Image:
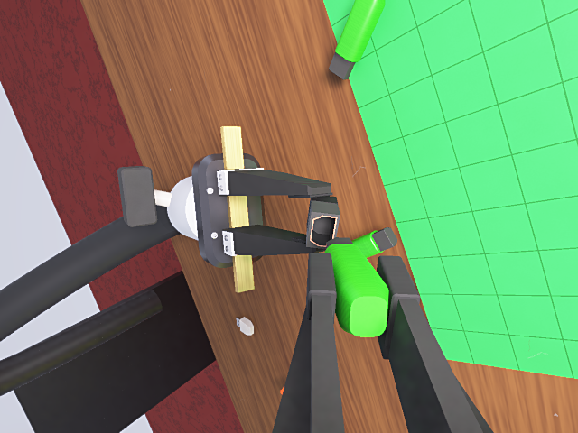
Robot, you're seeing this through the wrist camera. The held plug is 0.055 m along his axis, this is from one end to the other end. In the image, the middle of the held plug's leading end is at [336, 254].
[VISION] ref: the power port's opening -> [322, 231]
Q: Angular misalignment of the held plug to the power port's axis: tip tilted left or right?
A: Left

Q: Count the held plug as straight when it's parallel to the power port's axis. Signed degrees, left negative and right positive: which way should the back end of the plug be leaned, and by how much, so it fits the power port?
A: -6°

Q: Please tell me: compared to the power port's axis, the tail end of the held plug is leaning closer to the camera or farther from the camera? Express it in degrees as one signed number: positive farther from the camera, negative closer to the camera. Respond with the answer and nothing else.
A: -10

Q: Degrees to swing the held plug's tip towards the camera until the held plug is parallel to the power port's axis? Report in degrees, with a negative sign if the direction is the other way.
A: 10

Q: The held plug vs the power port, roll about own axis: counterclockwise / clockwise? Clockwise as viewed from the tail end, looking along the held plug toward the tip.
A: Counterclockwise

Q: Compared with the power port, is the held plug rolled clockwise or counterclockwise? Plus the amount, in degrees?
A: Counterclockwise, 5°

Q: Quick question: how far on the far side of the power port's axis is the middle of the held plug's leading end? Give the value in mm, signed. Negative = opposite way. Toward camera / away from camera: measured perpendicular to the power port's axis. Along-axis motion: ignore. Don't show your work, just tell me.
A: 2

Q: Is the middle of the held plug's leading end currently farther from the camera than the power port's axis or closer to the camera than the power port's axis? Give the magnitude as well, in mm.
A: Farther, 2 mm

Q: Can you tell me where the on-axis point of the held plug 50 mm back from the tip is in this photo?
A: [364, 308]

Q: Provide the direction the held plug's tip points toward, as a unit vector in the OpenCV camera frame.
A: [-0.03, -0.21, 0.98]

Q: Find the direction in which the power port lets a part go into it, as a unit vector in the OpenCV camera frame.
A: [0.05, -0.39, 0.92]

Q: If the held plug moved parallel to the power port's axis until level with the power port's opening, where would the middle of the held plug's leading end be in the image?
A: [333, 233]
